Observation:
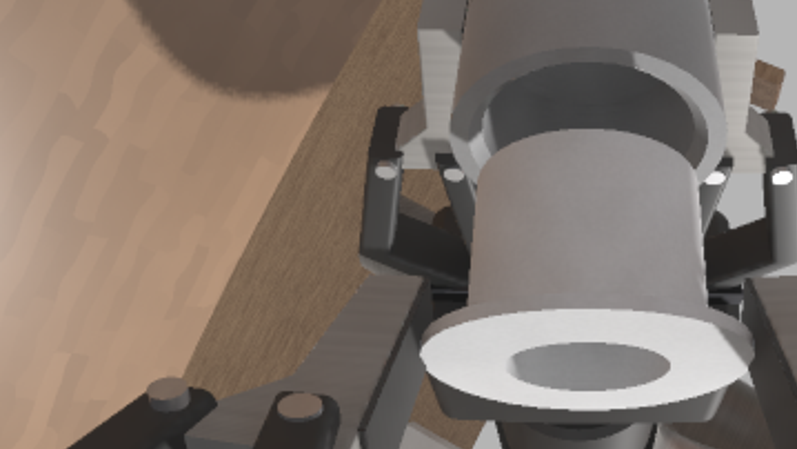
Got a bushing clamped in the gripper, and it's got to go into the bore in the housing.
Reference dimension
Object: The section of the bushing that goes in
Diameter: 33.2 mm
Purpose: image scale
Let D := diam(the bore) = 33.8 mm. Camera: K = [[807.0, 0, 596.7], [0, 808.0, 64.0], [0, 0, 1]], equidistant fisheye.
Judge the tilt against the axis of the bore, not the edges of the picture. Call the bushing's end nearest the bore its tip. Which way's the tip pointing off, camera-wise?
Toward the camera.
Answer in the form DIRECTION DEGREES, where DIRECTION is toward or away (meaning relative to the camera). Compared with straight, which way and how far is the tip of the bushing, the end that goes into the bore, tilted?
toward 5
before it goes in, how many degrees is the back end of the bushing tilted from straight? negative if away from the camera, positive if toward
-5°
